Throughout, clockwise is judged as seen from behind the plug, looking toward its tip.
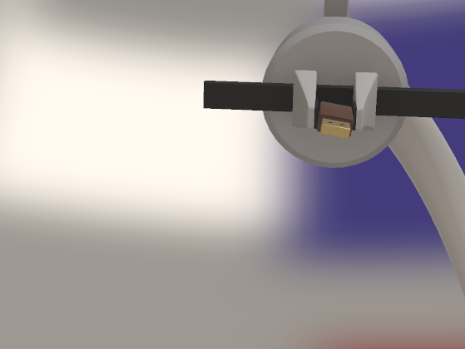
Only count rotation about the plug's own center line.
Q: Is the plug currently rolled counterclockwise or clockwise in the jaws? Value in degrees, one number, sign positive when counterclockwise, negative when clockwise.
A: 8.3
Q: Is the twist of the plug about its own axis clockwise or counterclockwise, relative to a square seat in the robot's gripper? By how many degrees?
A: counterclockwise, 8.3°
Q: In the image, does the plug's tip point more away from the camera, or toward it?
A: toward
